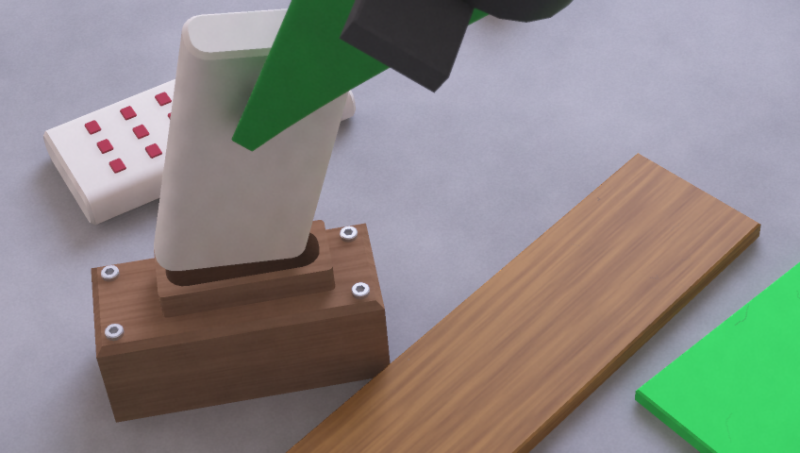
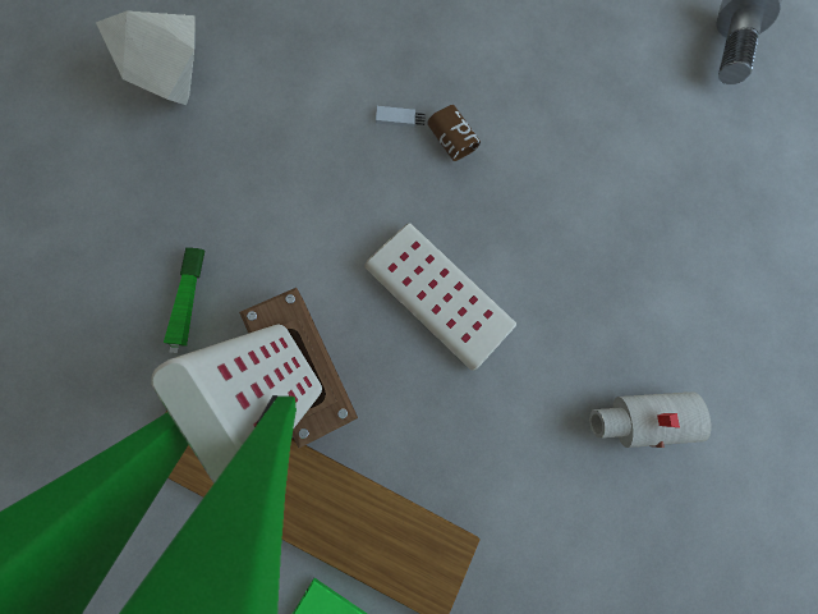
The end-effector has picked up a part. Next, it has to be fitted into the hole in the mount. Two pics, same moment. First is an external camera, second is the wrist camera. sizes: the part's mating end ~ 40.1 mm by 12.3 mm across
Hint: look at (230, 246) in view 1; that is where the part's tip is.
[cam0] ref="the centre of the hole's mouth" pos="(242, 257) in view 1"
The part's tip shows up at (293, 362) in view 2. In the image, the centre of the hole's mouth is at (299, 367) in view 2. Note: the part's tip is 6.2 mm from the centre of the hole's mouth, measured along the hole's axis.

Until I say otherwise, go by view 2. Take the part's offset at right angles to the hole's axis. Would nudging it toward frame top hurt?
Yes
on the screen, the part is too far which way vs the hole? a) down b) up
b
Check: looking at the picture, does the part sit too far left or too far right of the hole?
Too far left
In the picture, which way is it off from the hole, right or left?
left
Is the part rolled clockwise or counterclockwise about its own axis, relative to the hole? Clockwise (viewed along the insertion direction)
counterclockwise
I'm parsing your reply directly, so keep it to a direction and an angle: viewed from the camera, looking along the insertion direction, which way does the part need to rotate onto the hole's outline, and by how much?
clockwise 5°
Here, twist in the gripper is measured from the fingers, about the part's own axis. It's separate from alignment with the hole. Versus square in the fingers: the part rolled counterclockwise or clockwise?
counterclockwise
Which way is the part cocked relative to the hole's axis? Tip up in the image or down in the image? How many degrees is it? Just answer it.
up, 17°
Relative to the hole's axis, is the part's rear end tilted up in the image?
no
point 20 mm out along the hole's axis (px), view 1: (232, 206)
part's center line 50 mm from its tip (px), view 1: (252, 137)
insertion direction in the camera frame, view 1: [0.06, 0.68, 0.73]
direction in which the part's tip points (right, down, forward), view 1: [-0.19, 0.53, 0.83]
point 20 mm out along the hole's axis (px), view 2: (293, 363)
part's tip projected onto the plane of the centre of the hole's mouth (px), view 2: (295, 363)
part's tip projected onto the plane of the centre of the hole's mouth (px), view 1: (233, 262)
